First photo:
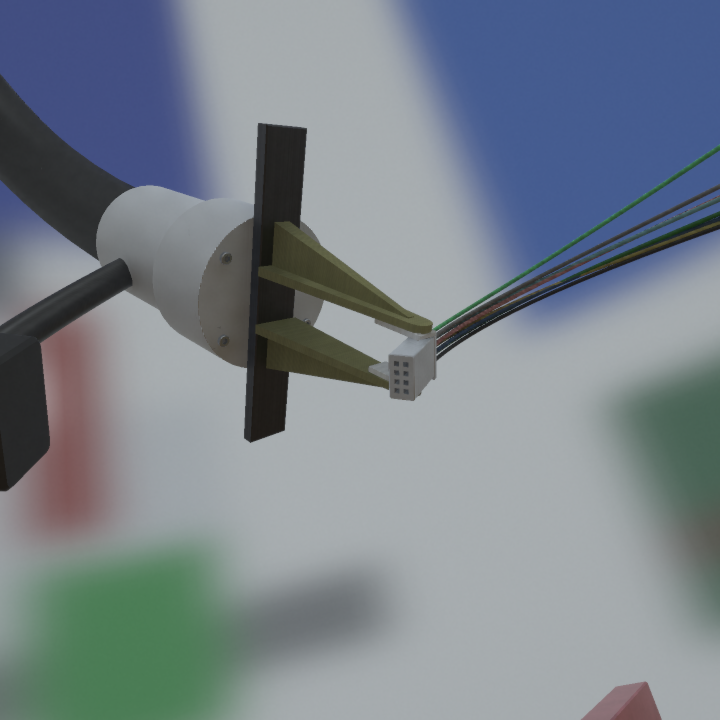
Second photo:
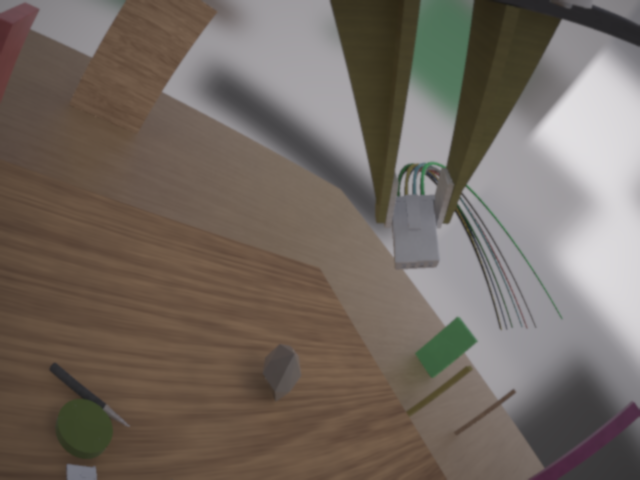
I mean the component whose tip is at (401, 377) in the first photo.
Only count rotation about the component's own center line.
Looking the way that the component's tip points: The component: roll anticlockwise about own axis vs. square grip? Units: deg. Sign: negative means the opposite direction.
-9
